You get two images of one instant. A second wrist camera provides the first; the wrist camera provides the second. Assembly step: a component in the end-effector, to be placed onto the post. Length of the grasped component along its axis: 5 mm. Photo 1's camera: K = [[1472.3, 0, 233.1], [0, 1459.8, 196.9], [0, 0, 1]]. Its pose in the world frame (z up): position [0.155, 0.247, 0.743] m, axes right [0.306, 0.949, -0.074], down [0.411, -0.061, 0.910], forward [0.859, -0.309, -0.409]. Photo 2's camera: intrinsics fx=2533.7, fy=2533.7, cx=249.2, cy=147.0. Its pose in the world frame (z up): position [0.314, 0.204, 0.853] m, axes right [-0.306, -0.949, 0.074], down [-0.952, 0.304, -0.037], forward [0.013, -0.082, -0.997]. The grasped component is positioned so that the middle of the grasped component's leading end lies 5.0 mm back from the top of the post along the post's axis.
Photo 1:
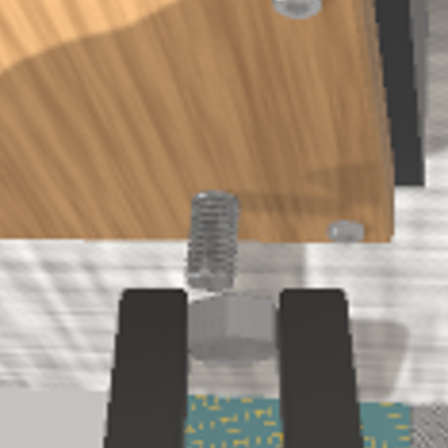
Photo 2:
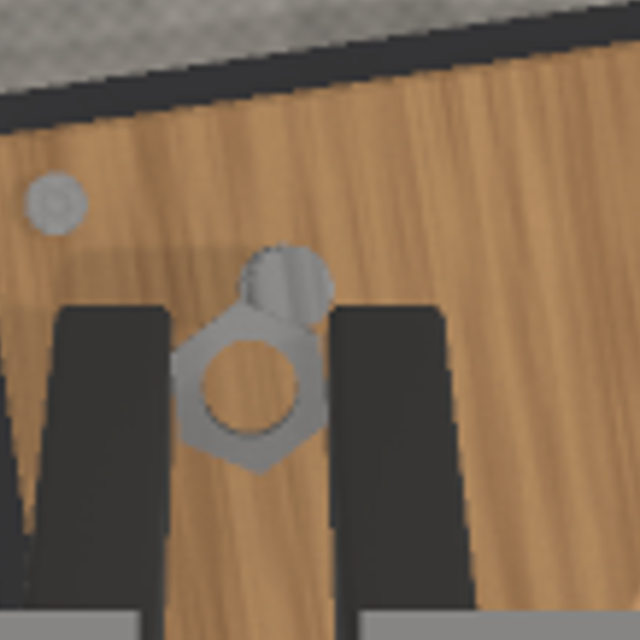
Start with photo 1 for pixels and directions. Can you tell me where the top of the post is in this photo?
(209,283)
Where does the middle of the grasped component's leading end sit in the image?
(233,308)
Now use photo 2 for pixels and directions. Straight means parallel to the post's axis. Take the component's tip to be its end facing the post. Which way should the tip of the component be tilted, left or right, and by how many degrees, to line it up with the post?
Left, 4 degrees
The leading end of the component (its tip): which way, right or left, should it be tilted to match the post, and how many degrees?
Left, 4°
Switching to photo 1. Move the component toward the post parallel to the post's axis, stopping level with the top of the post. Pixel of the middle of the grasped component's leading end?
(236,266)
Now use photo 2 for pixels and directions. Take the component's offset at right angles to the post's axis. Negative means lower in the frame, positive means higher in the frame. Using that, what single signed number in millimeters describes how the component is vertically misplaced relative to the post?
-6.1 mm
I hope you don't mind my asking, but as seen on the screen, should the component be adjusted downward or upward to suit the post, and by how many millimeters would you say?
Upward, 6.1 mm
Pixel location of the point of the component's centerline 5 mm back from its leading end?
(249,388)
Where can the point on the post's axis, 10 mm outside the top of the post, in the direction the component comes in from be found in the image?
(306,291)
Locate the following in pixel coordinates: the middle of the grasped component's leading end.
(249,384)
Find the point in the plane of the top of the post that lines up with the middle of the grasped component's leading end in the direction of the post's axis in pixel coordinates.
(244,379)
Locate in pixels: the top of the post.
(291,288)
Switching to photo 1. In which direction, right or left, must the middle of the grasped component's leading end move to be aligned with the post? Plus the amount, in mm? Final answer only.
left, 3.0 mm
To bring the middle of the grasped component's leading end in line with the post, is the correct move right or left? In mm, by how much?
left, 3.0 mm
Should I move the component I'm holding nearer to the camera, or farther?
I should move it farther.
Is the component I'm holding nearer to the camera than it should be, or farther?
It's nearer than it should be.
